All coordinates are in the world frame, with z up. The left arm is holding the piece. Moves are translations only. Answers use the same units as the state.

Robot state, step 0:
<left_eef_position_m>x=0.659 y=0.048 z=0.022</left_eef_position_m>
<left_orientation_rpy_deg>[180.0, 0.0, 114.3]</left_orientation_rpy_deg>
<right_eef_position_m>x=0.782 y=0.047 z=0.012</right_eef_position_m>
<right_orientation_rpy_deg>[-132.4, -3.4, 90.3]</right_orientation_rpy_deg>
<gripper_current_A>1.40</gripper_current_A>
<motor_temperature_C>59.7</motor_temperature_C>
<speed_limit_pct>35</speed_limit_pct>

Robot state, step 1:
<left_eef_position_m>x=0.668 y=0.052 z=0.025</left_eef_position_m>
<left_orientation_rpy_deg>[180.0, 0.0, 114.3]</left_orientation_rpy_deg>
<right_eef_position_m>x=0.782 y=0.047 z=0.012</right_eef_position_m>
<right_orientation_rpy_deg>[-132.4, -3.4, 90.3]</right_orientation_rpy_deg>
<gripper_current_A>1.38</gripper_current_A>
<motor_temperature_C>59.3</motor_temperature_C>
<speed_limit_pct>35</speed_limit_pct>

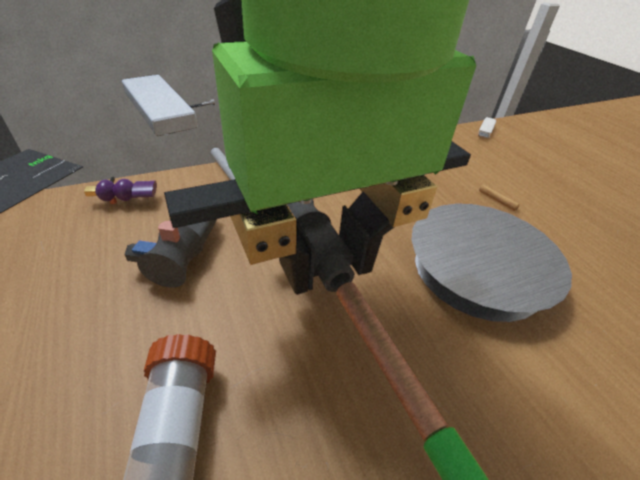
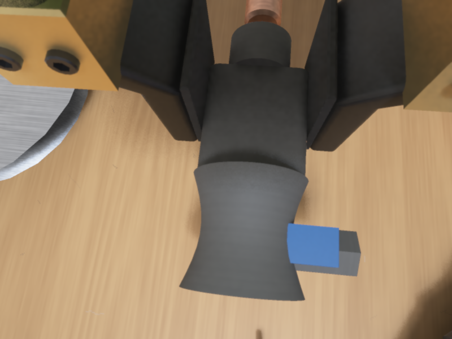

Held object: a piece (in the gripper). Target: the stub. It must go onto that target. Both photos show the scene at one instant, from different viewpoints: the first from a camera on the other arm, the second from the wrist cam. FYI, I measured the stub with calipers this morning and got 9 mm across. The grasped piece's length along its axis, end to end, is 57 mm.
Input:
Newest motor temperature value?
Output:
59.3 C
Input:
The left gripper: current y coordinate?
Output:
0.052 m
